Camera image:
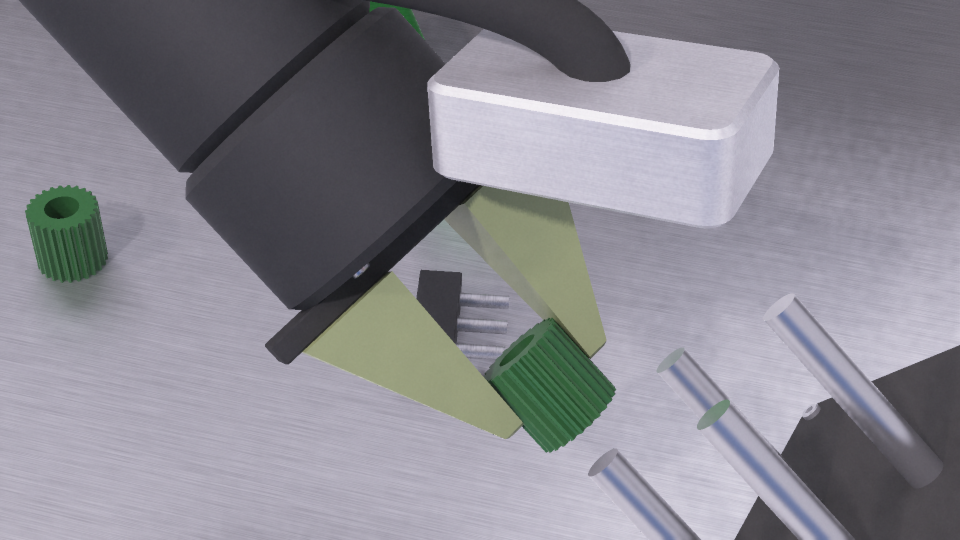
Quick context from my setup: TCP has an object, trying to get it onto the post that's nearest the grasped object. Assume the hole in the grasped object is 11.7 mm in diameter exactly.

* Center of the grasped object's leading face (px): (579, 419)
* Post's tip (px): (602, 462)
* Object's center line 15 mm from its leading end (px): (540, 376)
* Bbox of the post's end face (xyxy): [588, 448, 617, 476]
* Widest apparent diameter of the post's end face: 39 px
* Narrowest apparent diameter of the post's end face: 11 px
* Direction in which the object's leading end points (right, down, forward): [0.67, 0.73, 0.13]
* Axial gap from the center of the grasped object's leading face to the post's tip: 11.0 mm
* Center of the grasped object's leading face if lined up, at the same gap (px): (573, 431)
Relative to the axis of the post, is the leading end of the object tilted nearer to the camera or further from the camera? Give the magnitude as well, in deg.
Nearer, 1°
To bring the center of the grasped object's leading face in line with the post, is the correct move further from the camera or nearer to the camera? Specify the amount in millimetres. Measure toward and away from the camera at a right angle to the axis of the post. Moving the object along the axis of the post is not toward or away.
Nearer, 4.4 mm
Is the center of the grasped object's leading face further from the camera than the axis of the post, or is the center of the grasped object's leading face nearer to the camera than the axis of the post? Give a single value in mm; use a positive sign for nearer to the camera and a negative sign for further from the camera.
-4.4
